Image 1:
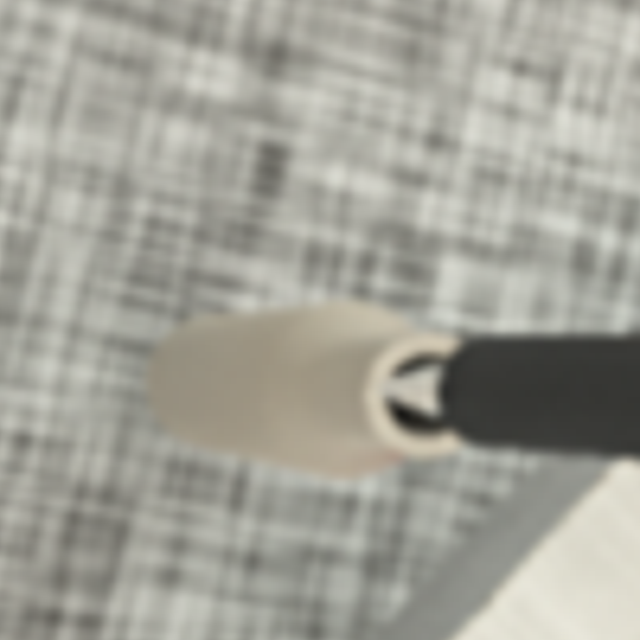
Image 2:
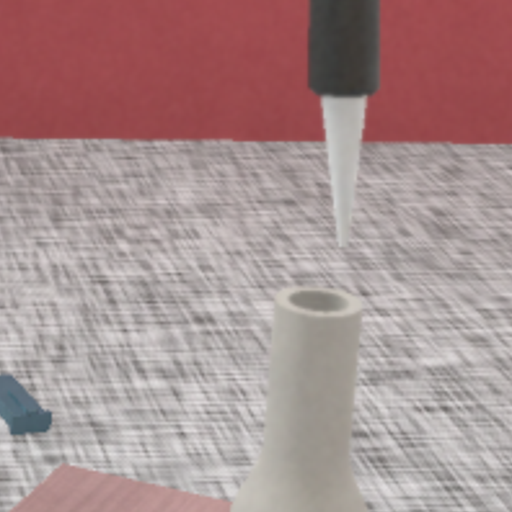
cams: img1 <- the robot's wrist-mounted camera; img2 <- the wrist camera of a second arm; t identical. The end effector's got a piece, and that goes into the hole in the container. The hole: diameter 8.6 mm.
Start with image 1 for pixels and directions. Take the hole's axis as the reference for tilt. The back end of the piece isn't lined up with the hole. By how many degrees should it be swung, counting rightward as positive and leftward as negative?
-9.3°

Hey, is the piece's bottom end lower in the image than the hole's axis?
no

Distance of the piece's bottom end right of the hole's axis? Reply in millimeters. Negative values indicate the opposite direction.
-7

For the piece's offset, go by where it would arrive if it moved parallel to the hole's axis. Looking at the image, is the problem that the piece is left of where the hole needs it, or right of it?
It's left of it.
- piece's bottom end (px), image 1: [384, 388]
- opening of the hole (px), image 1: [428, 395]
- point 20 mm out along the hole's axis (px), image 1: [488, 399]
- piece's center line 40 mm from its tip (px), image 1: [599, 395]
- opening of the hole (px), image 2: [318, 301]
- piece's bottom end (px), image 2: [343, 246]
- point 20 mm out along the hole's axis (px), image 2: [330, 161]
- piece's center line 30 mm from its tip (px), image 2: [344, 24]
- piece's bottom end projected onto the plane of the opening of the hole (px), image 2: [336, 318]
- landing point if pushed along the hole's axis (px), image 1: [357, 386]
